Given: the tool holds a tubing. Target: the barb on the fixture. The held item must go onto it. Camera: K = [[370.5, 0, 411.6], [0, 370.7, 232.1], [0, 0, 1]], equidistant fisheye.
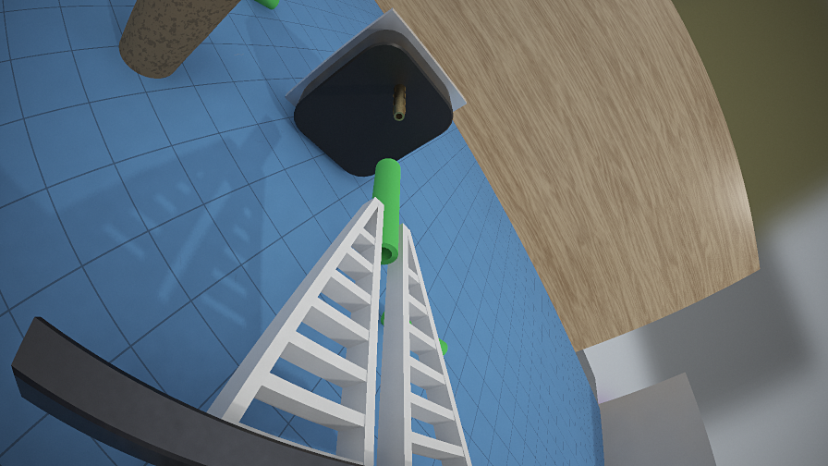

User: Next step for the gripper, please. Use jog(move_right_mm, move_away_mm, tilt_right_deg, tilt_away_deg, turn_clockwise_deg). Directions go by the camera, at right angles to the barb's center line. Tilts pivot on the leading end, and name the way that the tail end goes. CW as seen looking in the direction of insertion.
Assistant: jog(3.1, -12.0, 1, 5, 0)
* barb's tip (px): [399, 116]
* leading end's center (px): [388, 168]
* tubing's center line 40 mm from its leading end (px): [382, 252]
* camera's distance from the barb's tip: 13.5 cm
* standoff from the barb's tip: 15 mm
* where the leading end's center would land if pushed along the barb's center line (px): [389, 143]
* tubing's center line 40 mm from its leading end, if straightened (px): [384, 260]
